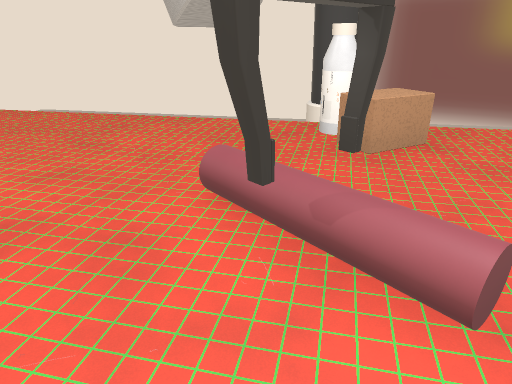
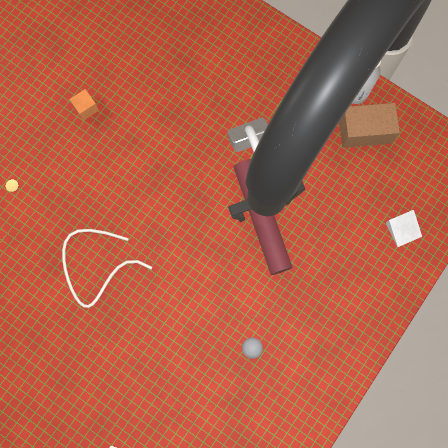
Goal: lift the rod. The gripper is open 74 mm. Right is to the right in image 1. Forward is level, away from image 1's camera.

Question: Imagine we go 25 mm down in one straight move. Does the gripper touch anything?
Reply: No.
